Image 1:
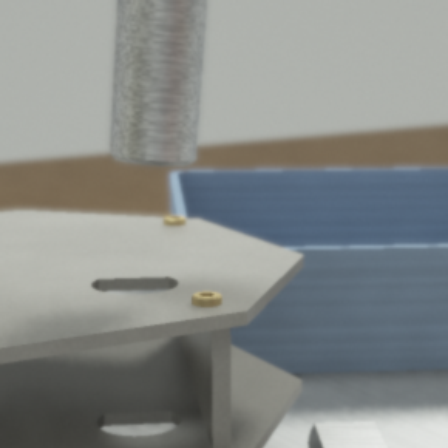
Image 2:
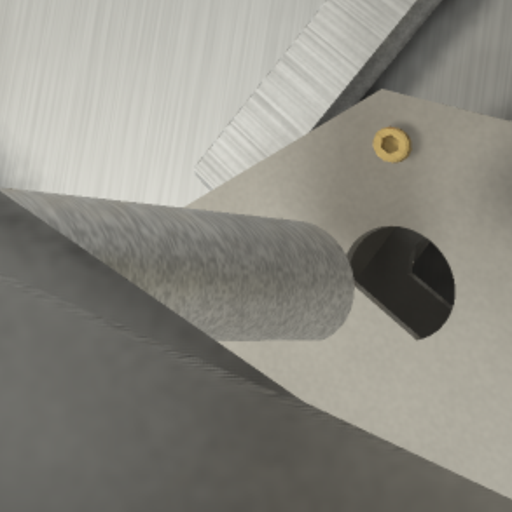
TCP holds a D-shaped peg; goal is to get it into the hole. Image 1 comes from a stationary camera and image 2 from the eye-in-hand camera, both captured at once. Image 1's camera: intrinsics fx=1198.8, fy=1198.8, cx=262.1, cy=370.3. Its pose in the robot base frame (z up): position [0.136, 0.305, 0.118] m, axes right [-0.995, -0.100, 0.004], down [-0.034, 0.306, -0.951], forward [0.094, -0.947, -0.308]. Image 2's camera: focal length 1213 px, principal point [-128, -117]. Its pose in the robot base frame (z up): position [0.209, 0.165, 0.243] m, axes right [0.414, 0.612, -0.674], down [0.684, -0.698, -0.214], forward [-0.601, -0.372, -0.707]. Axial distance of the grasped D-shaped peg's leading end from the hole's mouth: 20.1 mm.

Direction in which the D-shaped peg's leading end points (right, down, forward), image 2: [0.73, 0.24, 0.64]

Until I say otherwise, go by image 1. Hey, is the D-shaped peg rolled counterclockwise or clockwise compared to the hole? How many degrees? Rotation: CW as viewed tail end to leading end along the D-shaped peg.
7.5° counterclockwise
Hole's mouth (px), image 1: [135, 283]
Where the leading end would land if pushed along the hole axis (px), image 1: [155, 279]
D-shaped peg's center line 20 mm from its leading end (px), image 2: [213, 276]
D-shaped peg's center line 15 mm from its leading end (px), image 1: [158, 69]
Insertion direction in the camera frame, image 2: [0.67, 0.21, 0.71]
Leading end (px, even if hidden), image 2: [301, 281]
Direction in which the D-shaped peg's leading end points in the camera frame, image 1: [-0.09, 0.96, 0.27]

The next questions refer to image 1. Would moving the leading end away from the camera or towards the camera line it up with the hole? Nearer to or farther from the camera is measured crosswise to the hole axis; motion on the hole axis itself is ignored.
Towards
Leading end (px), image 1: [152, 161]

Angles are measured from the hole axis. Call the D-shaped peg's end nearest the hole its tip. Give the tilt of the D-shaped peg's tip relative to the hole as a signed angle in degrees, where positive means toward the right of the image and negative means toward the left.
-5.0°

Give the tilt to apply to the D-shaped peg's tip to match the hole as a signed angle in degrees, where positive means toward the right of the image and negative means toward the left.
+5.0°
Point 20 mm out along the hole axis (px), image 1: [131, 165]
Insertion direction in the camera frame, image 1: [0.00, 0.95, 0.31]
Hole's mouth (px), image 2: [397, 282]
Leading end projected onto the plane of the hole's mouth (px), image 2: [364, 278]

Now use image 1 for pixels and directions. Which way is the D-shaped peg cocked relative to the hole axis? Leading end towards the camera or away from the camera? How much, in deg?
1.7° towards

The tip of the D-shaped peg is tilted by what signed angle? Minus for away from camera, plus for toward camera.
+1.7°
